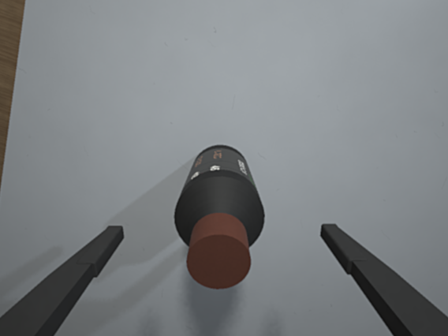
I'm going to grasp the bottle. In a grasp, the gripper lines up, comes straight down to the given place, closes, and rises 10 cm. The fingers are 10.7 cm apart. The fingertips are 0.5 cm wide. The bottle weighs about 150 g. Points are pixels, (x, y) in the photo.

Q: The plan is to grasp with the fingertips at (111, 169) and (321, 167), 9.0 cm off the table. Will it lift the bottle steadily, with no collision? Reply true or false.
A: false
